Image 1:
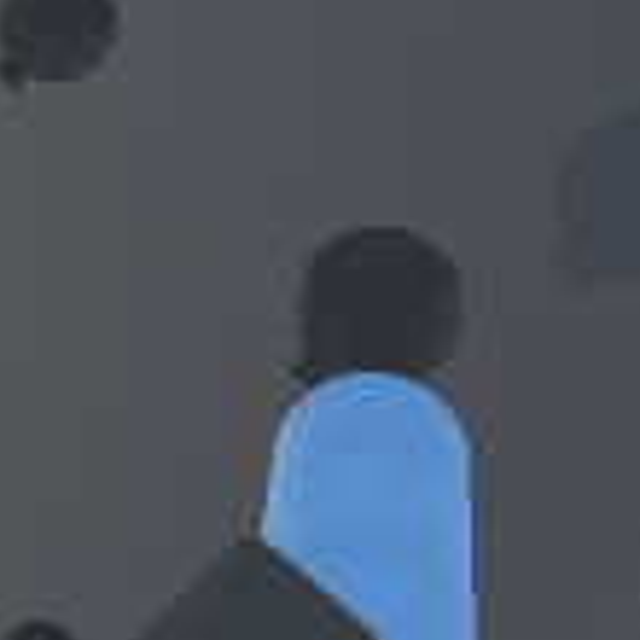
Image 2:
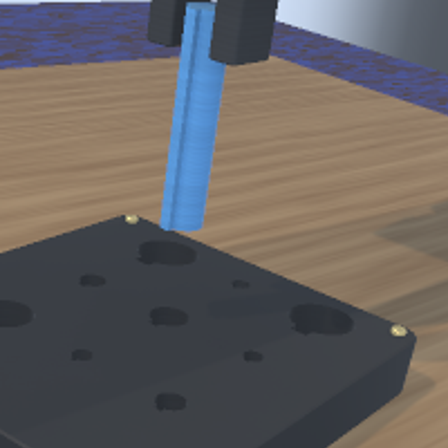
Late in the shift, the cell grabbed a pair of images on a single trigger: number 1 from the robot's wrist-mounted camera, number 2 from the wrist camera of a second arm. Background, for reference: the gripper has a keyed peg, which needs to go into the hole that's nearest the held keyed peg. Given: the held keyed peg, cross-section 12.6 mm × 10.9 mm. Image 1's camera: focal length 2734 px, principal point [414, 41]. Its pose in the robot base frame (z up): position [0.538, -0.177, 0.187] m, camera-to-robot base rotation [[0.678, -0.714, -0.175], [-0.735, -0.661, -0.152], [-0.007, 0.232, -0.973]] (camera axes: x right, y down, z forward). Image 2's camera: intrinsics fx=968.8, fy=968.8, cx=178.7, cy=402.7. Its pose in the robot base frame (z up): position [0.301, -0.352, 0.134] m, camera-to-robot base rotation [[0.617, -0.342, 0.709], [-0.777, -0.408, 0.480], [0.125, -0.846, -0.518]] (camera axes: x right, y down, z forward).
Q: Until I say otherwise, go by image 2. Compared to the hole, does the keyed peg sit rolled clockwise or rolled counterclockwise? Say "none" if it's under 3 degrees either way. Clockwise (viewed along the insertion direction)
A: none
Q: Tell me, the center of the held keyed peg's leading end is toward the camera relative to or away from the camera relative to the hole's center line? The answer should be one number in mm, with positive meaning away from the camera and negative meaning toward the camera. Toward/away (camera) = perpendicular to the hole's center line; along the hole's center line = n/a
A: 0
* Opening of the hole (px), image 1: [380, 308]
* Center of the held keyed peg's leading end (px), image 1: [371, 464]
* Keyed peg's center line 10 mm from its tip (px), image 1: [366, 537]
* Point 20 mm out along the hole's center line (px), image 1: [373, 420]
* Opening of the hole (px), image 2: [169, 316]
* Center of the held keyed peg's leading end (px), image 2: [181, 223]
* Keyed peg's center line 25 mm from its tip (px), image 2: [194, 126]
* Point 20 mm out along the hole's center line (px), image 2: [178, 247]
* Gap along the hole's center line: 27 mm
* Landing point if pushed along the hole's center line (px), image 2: [169, 316]
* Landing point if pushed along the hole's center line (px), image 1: [380, 308]
